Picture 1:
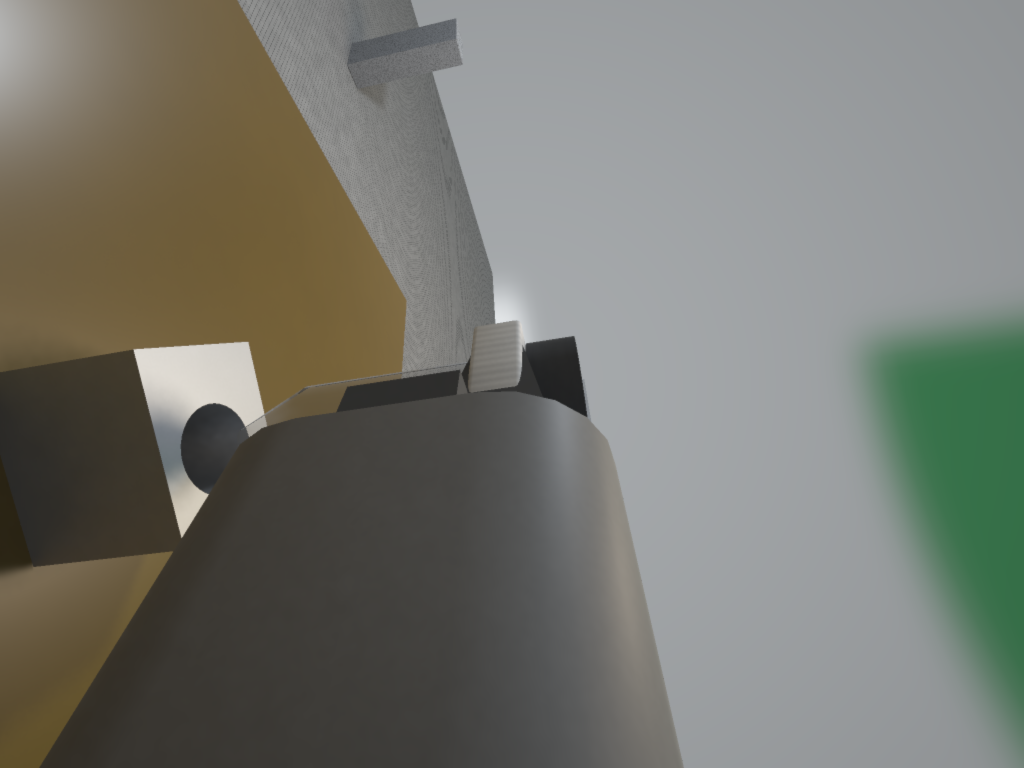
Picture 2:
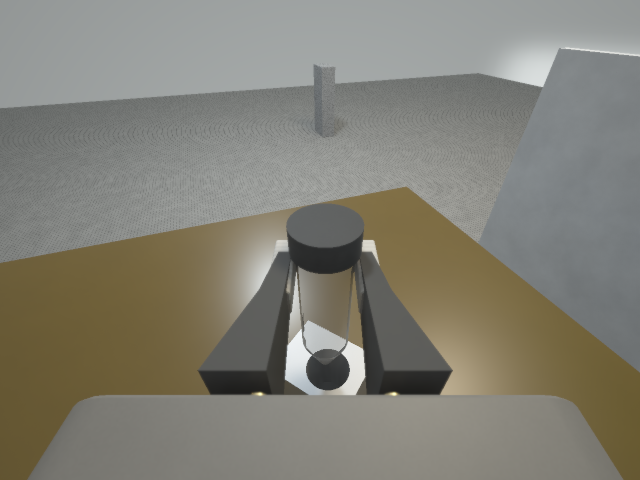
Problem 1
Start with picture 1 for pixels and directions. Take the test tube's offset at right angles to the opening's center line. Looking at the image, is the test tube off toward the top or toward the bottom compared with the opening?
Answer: It's off toward the top of the image.
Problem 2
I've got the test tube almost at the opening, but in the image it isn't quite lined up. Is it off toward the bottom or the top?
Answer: top
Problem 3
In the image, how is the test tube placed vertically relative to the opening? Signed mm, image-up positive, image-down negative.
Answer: +2 mm
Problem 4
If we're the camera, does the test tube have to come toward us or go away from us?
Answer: away from us
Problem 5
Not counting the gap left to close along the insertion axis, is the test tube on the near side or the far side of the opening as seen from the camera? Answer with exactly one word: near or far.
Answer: near
